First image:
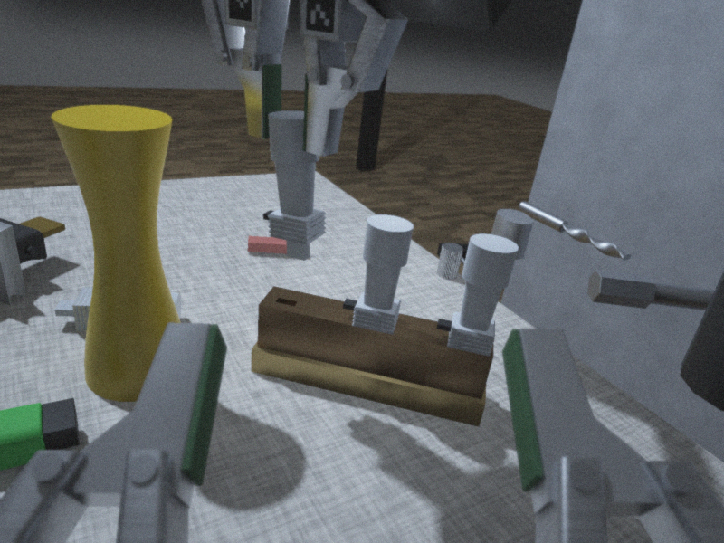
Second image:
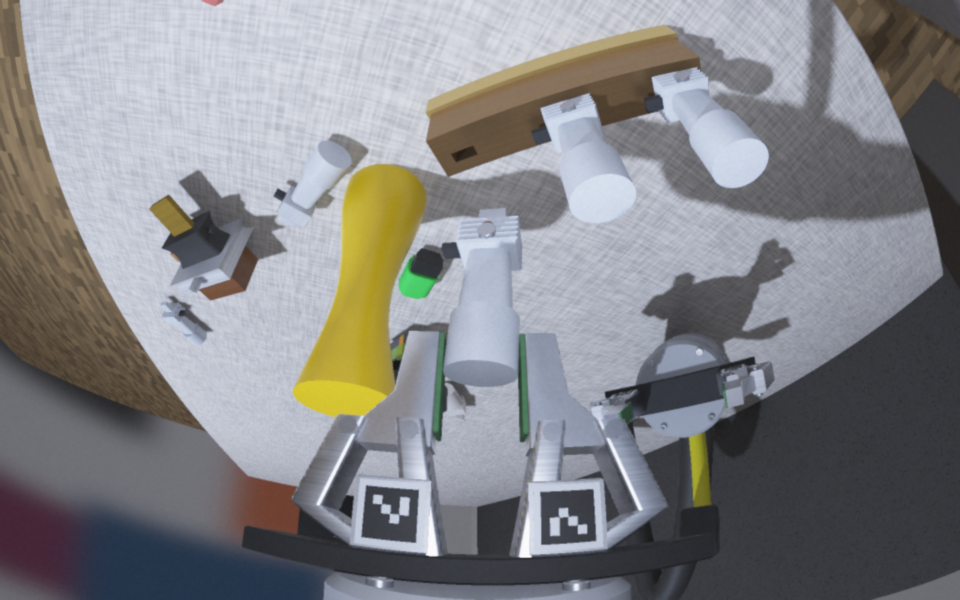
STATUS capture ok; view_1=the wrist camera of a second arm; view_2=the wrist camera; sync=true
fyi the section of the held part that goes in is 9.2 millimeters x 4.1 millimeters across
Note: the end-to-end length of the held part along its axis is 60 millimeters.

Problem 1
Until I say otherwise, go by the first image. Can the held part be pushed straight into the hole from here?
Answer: No. Swing the held part's rear end 5.3° right, pivoting on its tip. Twist it 13.9° counterclockwise, as seen from its rear end. Move the held part 4.3 mm left and 11.2 mm to the far side. Then guide it straight in.
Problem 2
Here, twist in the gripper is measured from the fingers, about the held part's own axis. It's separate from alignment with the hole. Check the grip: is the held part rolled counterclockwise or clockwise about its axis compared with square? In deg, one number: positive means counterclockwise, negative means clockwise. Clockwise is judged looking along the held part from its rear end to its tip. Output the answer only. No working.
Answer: 9.9
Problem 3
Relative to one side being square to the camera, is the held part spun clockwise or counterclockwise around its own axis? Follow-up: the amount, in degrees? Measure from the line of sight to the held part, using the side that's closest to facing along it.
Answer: clockwise, 33.6°
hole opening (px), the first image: [286, 301]
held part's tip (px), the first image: [298, 257]
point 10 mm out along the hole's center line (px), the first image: [287, 283]
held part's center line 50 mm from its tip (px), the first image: [294, 142]
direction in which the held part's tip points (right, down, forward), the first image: [-0.02, 0.89, 0.45]
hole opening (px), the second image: [464, 154]
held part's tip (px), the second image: [493, 212]
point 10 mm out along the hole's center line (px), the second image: [463, 168]
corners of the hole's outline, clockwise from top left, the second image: [450, 153], [473, 145], [477, 154], [455, 162]
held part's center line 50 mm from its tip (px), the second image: [483, 339]
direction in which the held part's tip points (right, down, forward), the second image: [0.08, -0.83, 0.56]
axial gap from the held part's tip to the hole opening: 29.9 mm
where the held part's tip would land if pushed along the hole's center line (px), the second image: [490, 165]
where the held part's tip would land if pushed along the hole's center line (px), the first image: [294, 314]
